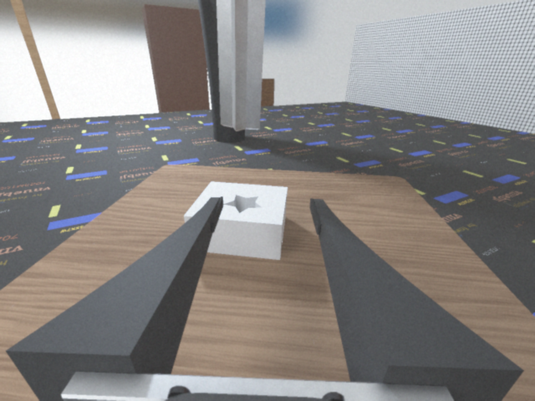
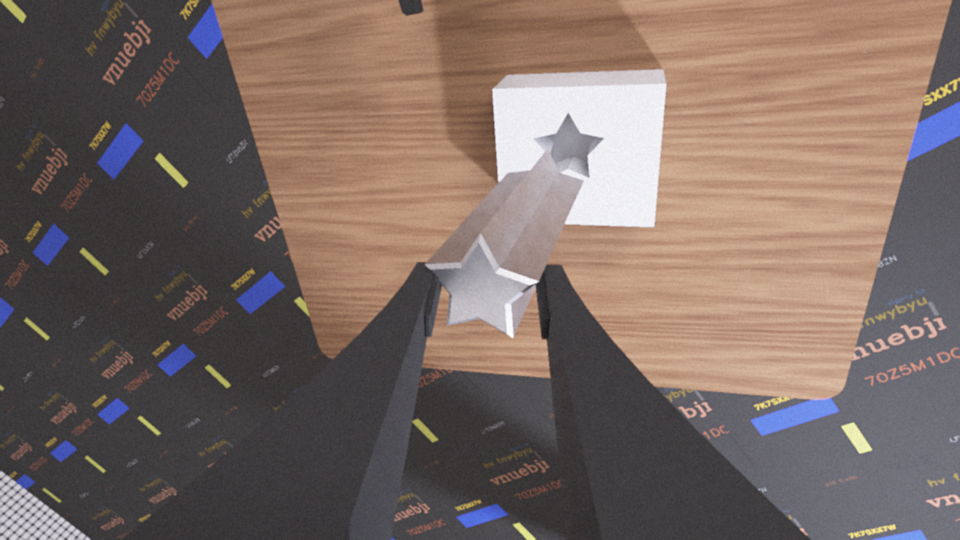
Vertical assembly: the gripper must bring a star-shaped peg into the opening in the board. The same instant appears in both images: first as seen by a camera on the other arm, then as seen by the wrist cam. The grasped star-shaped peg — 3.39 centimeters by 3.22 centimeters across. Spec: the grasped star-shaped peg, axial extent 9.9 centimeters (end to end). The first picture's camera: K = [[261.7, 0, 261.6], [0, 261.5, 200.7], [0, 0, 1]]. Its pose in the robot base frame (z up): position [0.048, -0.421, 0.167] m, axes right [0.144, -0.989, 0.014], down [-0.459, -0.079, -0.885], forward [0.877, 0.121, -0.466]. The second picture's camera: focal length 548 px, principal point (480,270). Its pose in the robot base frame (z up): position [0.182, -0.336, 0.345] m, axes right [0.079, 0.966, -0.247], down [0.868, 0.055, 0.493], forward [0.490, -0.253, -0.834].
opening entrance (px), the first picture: (243,202)
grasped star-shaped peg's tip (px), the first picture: (241,126)
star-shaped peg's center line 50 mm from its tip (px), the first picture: (242,59)
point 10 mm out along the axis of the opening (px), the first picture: (243,194)
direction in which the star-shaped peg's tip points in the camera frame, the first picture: [-0.05, 0.85, 0.53]
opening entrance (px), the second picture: (568,149)
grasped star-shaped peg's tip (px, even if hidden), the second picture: (545,187)
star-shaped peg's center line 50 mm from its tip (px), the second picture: (518,229)
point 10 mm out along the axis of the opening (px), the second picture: (566,155)
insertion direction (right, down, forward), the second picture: [0.25, -0.49, 0.83]
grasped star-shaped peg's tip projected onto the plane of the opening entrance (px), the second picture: (565,136)
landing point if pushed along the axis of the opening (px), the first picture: (243,206)
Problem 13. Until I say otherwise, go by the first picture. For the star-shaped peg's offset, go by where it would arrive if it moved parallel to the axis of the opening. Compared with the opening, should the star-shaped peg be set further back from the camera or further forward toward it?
Further back
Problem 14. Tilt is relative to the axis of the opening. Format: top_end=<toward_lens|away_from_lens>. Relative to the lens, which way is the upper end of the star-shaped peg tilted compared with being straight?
top_end=toward_lens
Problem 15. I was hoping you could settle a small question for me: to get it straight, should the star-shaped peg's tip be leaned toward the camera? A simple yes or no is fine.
Yes
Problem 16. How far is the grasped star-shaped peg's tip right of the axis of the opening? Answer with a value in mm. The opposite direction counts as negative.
-0.4
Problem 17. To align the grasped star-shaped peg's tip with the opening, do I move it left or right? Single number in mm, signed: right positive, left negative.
0.4
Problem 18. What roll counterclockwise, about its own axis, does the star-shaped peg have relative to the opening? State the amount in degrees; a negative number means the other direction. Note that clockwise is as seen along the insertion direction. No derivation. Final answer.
-4.3
